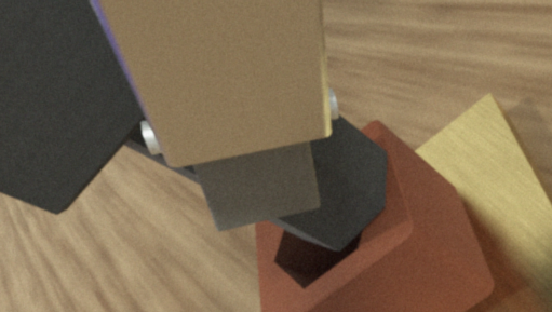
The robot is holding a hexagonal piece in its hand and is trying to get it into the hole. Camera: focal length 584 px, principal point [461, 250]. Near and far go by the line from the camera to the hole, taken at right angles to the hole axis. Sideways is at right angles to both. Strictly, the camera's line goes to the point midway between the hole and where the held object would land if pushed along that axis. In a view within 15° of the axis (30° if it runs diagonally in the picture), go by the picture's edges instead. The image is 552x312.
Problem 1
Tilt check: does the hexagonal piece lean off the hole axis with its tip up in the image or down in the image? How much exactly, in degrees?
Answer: Up, 1°

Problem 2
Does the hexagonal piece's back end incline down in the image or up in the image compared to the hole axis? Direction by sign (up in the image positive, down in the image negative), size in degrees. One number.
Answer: -1

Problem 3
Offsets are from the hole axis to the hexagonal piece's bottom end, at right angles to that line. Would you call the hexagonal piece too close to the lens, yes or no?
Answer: Yes

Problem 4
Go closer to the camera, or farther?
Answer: Farther.

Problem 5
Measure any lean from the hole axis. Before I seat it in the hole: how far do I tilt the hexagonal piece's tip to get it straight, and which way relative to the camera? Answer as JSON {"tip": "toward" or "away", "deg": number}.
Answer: {"tip": "toward", "deg": 3}

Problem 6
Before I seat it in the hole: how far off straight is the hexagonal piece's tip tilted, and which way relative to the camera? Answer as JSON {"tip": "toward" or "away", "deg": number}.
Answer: {"tip": "away", "deg": 3}

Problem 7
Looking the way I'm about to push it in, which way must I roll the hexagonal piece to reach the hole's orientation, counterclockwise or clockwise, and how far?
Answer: Clockwise, 11°.

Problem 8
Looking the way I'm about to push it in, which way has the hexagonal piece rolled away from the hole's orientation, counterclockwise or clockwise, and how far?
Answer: Counterclockwise, 11°.

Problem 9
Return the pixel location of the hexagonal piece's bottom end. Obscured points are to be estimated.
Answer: [343, 196]

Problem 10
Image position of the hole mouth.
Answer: [322, 223]

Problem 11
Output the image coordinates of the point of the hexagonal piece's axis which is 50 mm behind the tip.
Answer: [150, 71]

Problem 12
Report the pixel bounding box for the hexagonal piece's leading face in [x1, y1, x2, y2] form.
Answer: [302, 146, 387, 250]

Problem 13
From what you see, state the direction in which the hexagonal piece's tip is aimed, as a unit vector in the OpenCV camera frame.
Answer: [0.54, 0.38, 0.75]

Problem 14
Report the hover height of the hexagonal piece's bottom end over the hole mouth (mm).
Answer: 2.4 mm

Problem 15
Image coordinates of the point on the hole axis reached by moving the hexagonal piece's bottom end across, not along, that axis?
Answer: [315, 219]

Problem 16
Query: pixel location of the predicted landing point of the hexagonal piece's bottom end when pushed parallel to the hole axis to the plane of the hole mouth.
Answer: [350, 200]

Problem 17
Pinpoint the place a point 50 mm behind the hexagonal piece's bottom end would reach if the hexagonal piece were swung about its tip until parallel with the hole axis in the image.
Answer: [150, 63]
